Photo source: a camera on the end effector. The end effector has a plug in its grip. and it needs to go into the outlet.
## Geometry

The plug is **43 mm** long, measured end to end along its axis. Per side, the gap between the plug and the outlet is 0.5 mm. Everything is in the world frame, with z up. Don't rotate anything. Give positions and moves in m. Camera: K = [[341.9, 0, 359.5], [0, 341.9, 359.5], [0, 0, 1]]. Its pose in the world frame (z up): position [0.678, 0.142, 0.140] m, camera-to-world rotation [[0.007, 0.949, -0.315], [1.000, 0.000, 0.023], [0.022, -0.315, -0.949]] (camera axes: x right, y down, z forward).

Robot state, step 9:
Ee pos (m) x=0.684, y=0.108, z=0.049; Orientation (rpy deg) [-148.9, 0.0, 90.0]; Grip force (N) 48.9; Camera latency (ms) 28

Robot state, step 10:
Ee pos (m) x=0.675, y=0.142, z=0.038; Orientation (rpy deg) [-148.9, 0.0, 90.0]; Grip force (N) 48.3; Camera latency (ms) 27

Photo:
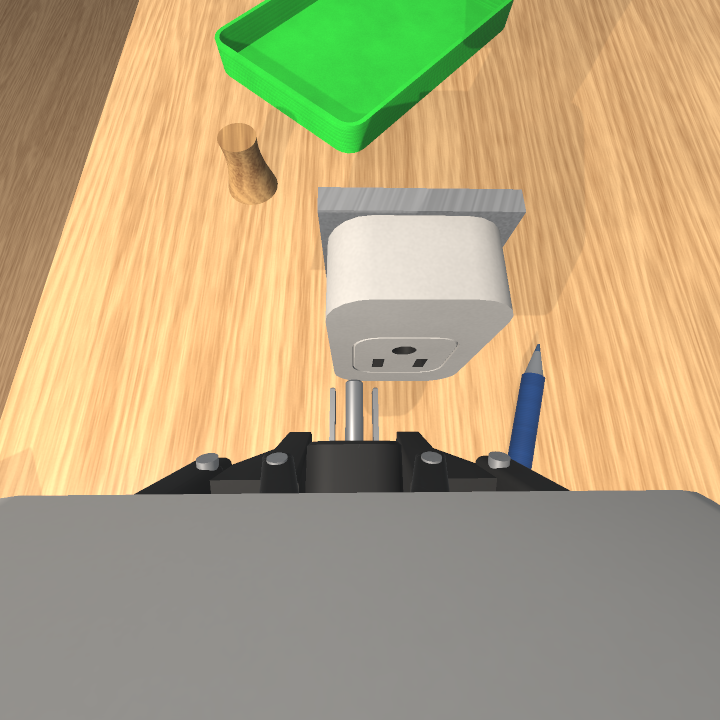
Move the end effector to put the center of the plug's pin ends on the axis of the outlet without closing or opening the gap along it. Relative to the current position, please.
x=0.000, y=0.014, z=0.004
